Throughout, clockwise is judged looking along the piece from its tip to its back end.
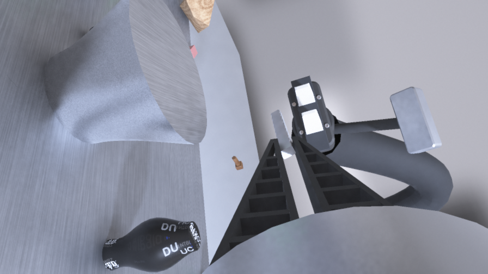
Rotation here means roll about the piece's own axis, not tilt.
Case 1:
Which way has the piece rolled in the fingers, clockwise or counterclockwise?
Clockwise
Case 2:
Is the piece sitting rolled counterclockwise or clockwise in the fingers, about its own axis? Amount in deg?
Clockwise, 23°
